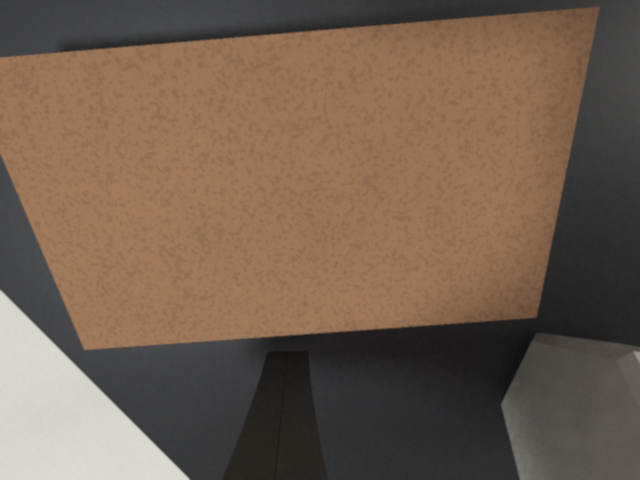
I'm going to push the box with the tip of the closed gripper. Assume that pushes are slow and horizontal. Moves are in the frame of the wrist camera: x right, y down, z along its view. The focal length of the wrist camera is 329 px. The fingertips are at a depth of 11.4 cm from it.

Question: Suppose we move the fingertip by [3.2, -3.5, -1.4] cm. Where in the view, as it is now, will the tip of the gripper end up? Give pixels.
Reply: [388, 257]

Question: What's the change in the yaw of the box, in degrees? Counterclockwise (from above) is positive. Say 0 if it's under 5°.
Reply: 15

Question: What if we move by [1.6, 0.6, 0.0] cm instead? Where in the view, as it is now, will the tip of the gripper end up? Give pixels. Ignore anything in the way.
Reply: [335, 373]

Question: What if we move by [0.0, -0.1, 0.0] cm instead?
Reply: [288, 351]
